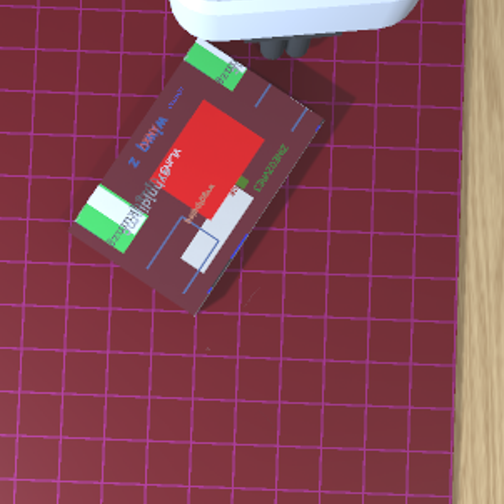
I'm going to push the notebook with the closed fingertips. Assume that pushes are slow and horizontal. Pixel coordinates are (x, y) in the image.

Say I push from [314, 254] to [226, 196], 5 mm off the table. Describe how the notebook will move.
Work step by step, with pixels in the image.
In the image, it goes mostly left.
The center of mass is at [196, 176].
The push's line passes through the center of mass.
Pushing left, through the center of mass, slides it with almost no turn.
Answer: It slides along with almost no turn.
